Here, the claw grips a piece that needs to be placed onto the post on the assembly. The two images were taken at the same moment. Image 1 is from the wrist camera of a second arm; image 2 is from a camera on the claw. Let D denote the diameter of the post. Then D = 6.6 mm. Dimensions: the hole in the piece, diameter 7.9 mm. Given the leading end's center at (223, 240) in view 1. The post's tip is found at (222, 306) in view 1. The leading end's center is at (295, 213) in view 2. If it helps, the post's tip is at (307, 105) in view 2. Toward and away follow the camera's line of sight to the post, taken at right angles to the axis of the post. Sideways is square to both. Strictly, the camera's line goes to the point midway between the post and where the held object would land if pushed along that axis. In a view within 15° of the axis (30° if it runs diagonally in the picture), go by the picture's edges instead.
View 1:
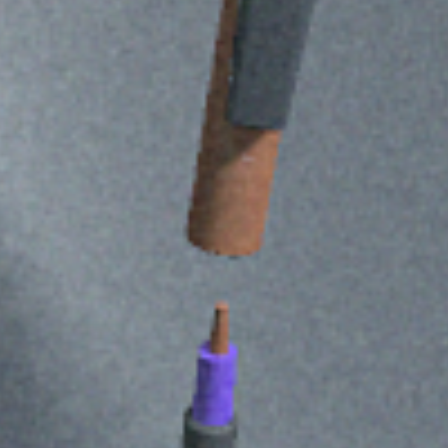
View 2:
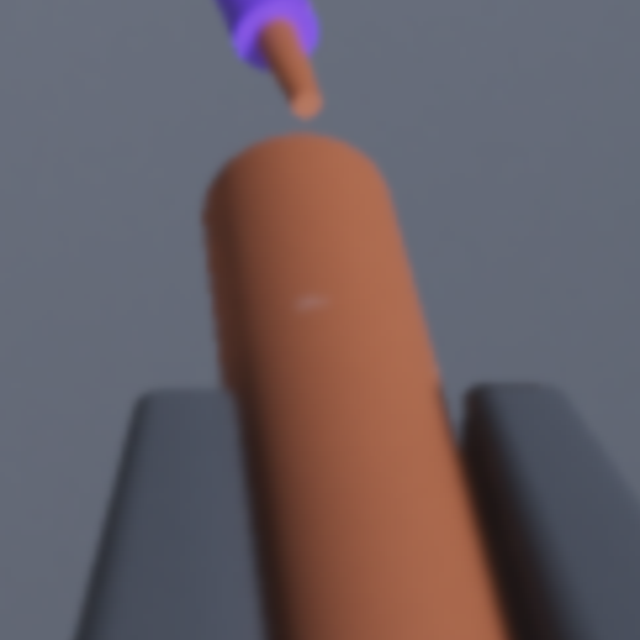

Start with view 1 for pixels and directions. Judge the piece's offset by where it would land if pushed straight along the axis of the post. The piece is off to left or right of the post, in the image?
Left
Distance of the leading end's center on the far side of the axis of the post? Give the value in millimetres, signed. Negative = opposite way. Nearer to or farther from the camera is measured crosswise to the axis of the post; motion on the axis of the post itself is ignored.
3
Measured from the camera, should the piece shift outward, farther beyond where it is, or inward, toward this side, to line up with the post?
Inward
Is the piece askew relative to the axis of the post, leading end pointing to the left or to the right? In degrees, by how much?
3.5 degrees left
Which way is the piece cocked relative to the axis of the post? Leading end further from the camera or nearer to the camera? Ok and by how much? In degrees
8.0 degrees nearer
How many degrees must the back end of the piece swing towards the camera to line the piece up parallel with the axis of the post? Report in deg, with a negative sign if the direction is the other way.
8.0
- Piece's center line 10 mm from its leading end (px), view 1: (232, 181)
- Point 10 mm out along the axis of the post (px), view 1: (227, 252)
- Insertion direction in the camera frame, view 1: [-0.07, 0.76, 0.64]
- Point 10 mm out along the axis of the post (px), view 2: (347, 196)
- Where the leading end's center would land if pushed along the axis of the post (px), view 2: (258, 119)
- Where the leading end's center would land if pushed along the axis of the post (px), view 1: (217, 294)
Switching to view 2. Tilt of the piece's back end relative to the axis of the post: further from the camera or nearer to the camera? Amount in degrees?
6.2 degrees nearer
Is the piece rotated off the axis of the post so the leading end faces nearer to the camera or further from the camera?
Further
